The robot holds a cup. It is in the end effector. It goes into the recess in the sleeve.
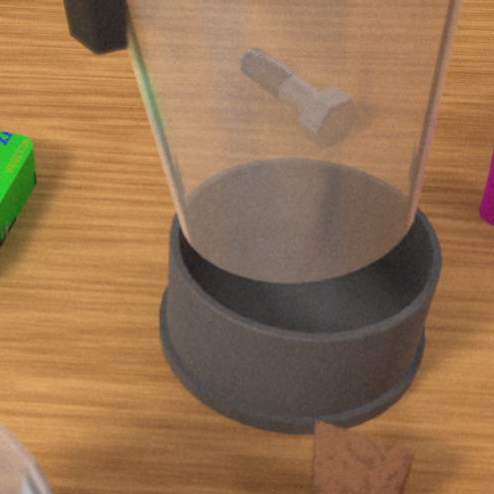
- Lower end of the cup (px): (295, 200)
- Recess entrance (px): (304, 240)
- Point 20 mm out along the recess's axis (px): (316, 173)
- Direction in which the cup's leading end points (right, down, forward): [0.14, 0.66, 0.74]
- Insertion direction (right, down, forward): [-0.01, 0.66, 0.75]
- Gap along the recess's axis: 26.0 mm
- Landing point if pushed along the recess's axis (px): (281, 288)
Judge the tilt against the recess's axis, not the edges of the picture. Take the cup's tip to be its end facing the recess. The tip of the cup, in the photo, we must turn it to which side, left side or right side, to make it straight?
left
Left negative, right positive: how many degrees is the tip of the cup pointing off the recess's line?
9°
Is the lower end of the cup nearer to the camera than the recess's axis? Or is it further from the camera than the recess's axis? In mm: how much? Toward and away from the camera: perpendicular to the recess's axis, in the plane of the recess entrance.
Nearer, 17.8 mm
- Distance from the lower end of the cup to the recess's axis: 18.1 mm
